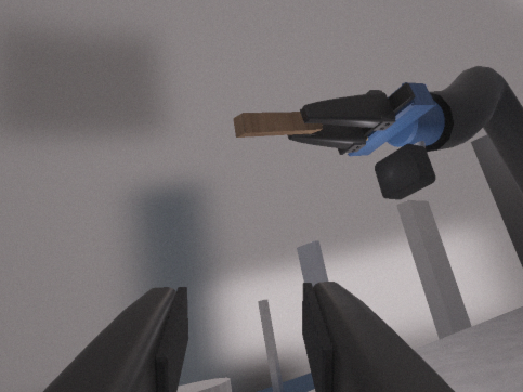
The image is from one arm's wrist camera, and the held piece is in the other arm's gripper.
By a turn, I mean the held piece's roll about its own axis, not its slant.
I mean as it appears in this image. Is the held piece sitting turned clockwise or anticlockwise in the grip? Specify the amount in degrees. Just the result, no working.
Clockwise, 16.8°
